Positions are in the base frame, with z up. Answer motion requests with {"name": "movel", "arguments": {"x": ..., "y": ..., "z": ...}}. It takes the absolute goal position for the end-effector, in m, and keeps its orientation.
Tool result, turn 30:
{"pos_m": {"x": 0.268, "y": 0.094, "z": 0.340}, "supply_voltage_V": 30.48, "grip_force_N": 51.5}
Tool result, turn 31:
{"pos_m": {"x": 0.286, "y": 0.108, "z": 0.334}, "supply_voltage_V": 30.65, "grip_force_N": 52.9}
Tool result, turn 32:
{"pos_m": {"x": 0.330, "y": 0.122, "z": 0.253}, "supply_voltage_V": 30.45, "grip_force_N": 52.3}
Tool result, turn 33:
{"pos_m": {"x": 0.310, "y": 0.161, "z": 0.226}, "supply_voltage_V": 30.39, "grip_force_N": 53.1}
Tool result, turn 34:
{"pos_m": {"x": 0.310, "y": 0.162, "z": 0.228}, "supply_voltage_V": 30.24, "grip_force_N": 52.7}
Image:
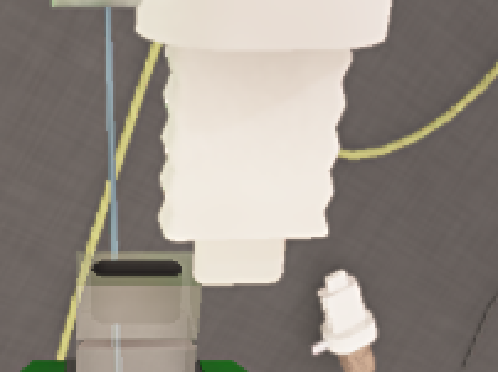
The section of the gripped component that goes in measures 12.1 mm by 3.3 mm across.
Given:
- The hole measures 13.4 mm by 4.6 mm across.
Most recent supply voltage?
30.24 V
